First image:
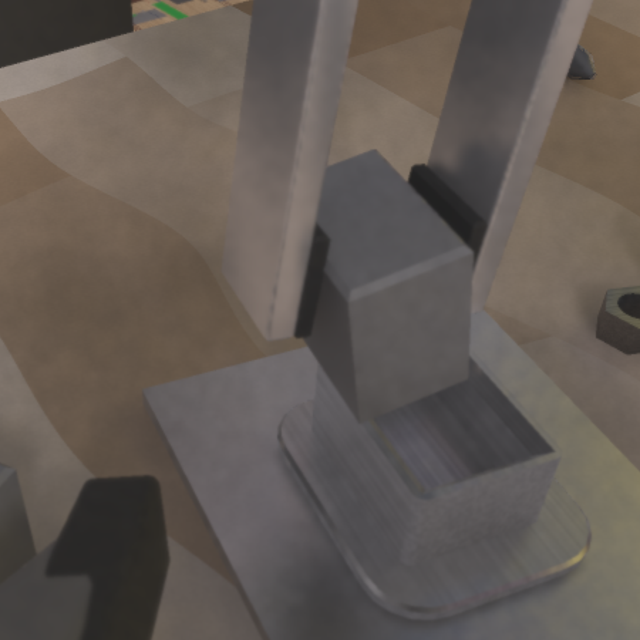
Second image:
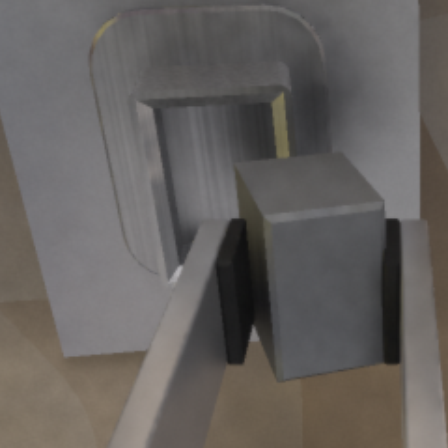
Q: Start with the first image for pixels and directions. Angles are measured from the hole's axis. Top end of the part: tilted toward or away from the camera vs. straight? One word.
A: toward

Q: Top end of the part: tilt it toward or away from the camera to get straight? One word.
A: away

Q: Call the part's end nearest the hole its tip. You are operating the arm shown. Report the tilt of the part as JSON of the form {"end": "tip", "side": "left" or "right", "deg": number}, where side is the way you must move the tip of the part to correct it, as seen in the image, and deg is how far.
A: {"end": "tip", "side": "left", "deg": 9}

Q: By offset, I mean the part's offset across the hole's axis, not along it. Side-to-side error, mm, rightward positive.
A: -10.3 mm

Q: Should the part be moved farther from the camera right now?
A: Yes

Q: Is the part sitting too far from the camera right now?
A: No

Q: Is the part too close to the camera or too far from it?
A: Too close
